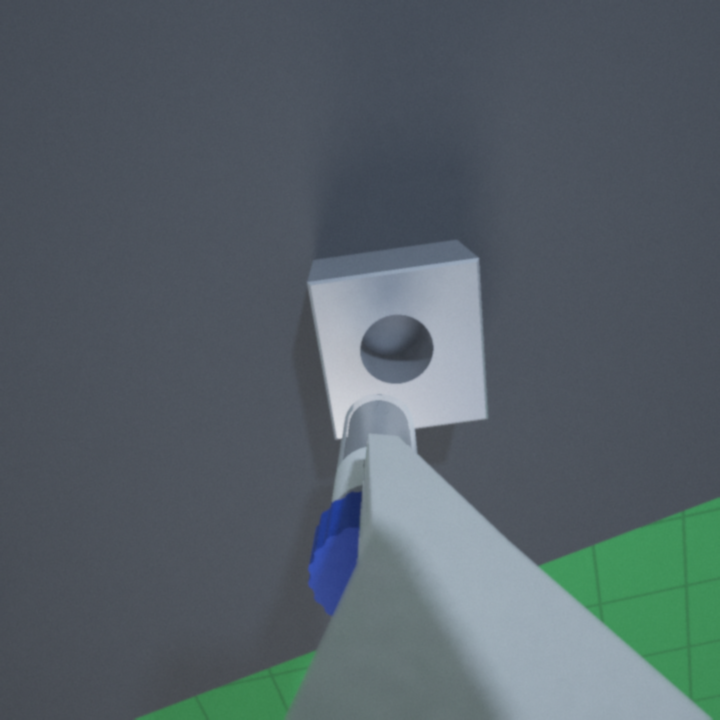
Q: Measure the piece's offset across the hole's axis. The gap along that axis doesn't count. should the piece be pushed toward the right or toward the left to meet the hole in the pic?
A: toward the right
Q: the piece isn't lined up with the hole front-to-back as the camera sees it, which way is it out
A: back, away from the camera
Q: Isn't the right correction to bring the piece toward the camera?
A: Yes
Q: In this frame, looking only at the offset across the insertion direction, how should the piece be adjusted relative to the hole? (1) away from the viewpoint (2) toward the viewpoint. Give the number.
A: 2
